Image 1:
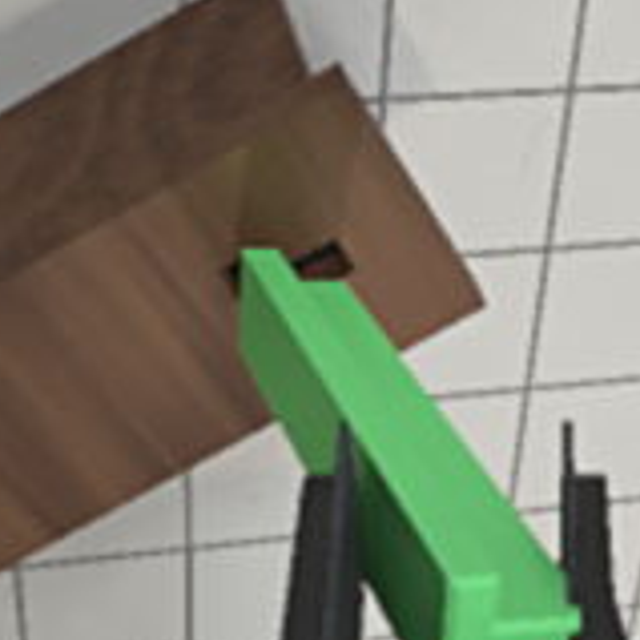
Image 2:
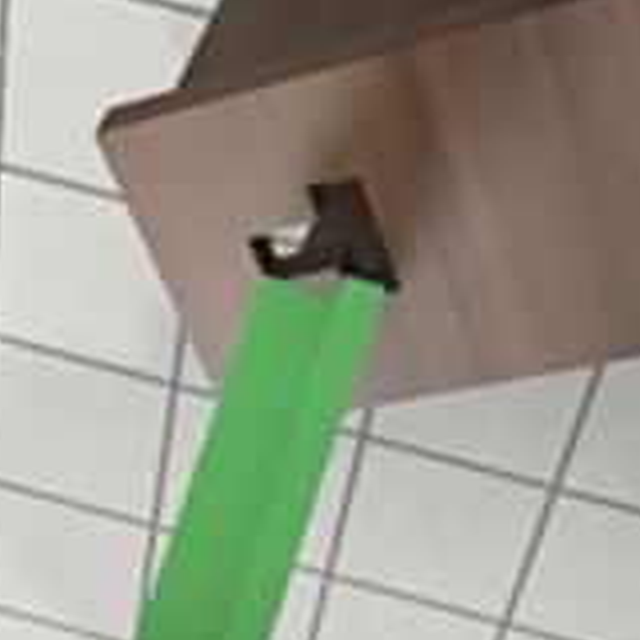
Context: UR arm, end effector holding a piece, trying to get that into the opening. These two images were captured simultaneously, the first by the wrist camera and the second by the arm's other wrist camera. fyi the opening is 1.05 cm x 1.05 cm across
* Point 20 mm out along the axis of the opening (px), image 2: (255,408)
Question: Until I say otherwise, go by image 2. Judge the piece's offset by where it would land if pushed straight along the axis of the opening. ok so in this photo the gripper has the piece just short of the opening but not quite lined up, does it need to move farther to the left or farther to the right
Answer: farther to the left
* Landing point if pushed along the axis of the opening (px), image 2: (330,268)
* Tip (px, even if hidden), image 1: (291,297)
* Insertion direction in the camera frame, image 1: [-0.27, -0.68, 0.69]
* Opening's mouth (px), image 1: (296,282)
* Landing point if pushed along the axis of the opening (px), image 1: (282,269)
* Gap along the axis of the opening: 4.2 mm
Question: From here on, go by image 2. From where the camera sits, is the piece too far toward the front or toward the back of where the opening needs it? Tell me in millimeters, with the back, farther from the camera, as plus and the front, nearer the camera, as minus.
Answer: +1.3 mm
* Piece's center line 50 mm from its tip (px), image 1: (442,528)
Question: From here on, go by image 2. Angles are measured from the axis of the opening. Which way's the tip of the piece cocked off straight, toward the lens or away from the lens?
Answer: Toward
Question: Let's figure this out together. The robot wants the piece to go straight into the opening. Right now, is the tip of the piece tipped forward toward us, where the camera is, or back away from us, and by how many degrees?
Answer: Forward toward us, 19 degrees.
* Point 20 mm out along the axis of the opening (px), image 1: (342,423)
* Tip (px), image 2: (318,300)
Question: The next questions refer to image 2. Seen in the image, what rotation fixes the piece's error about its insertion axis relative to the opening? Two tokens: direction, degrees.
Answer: anticlockwise 34
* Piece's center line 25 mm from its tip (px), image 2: (223,581)
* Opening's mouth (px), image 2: (317,247)
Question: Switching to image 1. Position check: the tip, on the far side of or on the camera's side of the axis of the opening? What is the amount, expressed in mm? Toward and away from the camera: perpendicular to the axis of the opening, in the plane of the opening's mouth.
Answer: Camera's side, 1.8 mm
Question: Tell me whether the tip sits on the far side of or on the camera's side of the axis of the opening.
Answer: Camera's side
